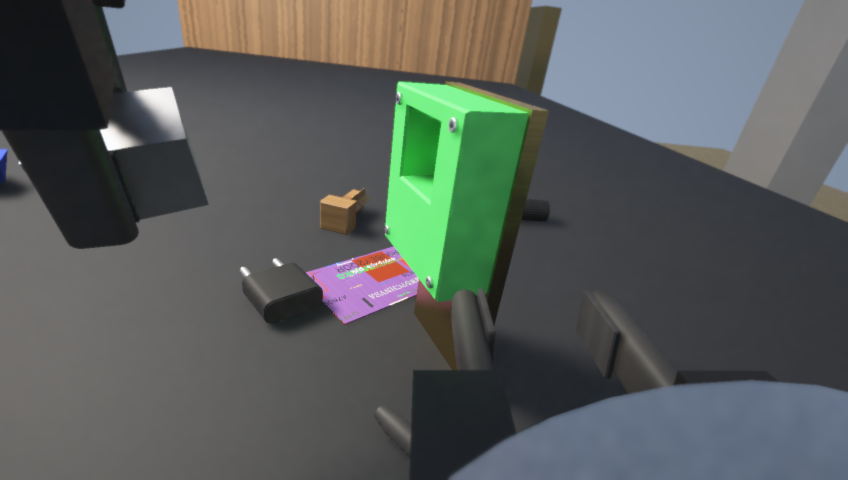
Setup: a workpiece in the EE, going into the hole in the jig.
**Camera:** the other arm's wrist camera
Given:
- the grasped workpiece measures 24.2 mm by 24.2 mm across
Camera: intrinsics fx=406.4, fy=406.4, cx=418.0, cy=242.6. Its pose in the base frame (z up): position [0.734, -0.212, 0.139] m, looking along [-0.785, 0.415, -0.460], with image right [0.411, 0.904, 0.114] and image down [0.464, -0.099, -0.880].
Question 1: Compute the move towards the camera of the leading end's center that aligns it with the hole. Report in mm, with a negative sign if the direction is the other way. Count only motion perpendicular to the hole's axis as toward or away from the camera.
-1.2
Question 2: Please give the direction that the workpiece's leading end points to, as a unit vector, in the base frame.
[-0.08, 0.98, 0.16]
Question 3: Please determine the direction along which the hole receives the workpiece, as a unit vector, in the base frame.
[0.00, 1.00, 0.00]
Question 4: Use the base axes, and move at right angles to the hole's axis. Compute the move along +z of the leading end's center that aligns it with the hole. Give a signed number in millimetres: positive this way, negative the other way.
-2.2
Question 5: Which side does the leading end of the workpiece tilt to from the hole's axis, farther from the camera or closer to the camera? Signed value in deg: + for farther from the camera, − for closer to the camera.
2
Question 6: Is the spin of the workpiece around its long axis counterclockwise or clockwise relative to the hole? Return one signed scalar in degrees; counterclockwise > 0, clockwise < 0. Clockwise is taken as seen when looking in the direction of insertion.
-22
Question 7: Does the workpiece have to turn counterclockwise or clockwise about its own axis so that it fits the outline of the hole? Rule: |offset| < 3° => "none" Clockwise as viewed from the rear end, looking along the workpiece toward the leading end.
counterclockwise
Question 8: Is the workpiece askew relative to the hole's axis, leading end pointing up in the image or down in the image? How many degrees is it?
up, 10°
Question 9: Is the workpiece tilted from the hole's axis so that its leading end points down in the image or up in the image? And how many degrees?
up, 10°
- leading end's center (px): (190, 147)
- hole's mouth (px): (417, 152)
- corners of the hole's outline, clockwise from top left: (407, 106), (439, 123), (429, 201), (400, 176)
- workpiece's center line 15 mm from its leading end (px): (131, 157)
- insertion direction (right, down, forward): [0.90, -0.10, 0.41]
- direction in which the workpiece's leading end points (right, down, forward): [0.87, -0.27, 0.40]
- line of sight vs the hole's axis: 65°
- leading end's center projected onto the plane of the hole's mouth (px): (419, 147)
